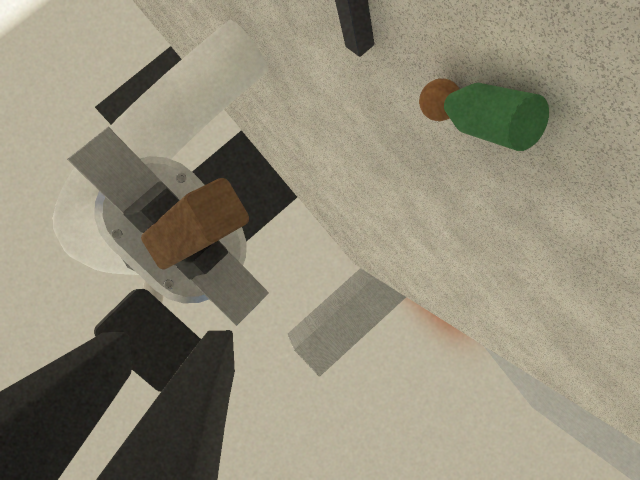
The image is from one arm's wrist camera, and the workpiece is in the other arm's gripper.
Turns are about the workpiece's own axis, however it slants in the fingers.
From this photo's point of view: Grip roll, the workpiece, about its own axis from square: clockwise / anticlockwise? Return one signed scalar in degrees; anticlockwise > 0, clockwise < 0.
-14
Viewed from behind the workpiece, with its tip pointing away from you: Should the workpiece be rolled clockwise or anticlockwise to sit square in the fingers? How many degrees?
Clockwise, 14 degrees
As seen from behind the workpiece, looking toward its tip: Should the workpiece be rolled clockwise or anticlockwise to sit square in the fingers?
Clockwise
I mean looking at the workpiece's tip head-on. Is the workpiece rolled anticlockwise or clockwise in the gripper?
Clockwise
